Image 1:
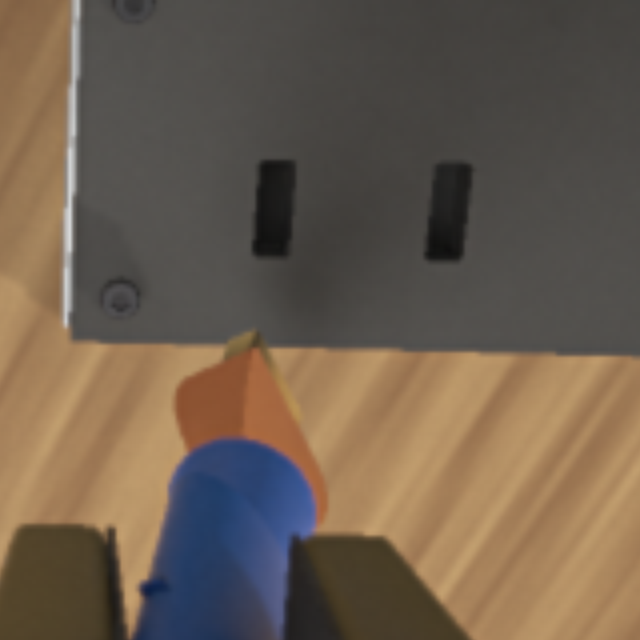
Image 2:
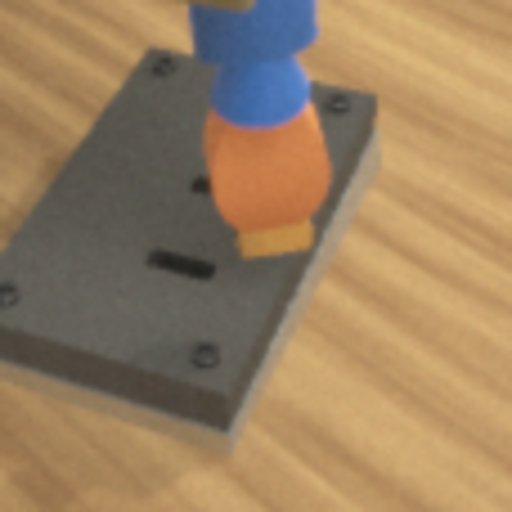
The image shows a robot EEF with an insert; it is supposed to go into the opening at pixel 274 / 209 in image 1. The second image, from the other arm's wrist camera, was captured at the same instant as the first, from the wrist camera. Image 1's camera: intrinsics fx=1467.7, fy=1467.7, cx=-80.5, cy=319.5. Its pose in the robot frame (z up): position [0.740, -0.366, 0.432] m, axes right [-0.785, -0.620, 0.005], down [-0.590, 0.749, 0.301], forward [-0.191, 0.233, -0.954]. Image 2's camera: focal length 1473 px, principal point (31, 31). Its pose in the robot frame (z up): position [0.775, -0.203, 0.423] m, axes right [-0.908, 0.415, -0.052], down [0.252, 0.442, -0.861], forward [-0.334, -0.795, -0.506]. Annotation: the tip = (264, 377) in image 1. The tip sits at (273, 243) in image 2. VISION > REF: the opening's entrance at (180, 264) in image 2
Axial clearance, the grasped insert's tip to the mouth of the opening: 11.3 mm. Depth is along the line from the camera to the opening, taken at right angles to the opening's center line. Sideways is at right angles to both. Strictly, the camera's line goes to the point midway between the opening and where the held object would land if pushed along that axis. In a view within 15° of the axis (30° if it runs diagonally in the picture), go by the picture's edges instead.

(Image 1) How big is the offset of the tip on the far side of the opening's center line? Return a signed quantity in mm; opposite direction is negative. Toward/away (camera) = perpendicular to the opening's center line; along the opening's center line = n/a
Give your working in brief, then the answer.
Image 1: tip at (264, 377), opening at (274, 209)
Image 2: tip at (273, 243), opening at (180, 264)
Let g be the gap along the axis, d the offset away from image 1's camera, and s the offset to the right in image 1
s ≈ -9.3 mm
In image 1 it looks 14.5 mm out along the axis: 0.27 g + 0.96 d + 0.1 s = 14.5
In image 2 it looks 2.7 mm out along the axis: 0.72 g + 0.07 d + 0.69 s = 2.7
Solving: g = 11.4 mm, d = 12.9 mm
So: 12.9
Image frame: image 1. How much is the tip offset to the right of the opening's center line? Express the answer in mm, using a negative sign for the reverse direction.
-9.3
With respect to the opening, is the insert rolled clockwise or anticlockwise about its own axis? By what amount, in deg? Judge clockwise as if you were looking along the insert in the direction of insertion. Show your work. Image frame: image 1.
Across its tip, its midline runs from (248, 384) to (280, 370)
Matched to the opening, that would run from (246, 376) to (281, 379)
So it's rolled about 30° anticlockwise
So: anticlockwise, 30°
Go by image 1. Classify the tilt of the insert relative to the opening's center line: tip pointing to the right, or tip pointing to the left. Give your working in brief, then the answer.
Tip at (264, 377)
50 mm back along its center line: (224, 598)
If it were straight, that would be at (362, 604)
The difference has a component of 118.9 px to the left
At about 13.4 px/mm, that's 118.9 / 13.4 = 8.9 mm
Its back end leans asin(8.9 / 50) = 10° that way, so its tip points to the right
So: right
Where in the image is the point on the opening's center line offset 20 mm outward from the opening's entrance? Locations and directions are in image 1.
(305, 256)
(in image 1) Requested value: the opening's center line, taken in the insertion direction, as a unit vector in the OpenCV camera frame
[0.08, -0.30, 0.95]
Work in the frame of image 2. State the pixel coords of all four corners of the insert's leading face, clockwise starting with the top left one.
(236, 239), (305, 227), (311, 247), (241, 259)
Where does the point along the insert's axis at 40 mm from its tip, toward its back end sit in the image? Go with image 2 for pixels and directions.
(257, 59)
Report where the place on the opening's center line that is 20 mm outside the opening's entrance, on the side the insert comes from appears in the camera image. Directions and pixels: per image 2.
(176, 167)
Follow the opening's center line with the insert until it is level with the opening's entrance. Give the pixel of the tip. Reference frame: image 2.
(273, 298)
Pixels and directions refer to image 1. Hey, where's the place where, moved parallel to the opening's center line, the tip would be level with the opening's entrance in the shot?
(249, 344)
